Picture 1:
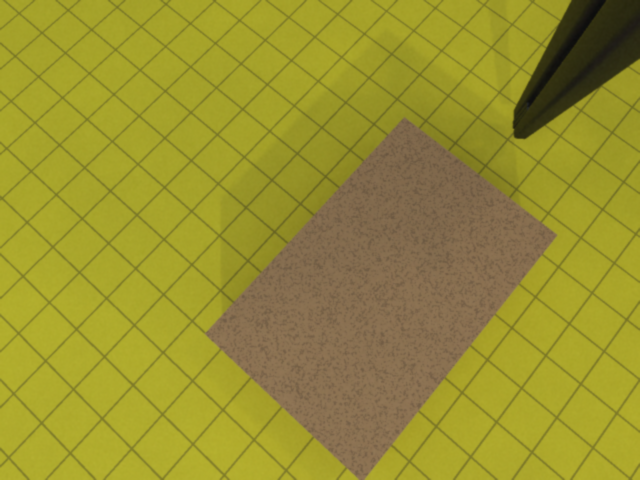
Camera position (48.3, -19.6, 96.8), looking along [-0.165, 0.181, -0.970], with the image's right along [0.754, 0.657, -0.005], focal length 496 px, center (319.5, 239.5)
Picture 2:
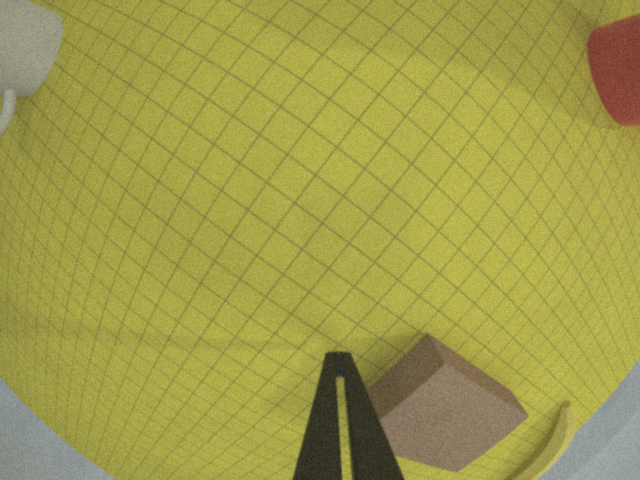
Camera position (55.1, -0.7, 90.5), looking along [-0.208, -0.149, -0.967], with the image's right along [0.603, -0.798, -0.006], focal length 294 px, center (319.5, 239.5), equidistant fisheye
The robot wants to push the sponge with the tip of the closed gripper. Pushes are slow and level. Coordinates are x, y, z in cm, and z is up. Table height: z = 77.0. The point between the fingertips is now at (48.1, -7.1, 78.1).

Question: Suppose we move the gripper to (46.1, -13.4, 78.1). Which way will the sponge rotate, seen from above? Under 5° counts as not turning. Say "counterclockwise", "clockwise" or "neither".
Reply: counterclockwise
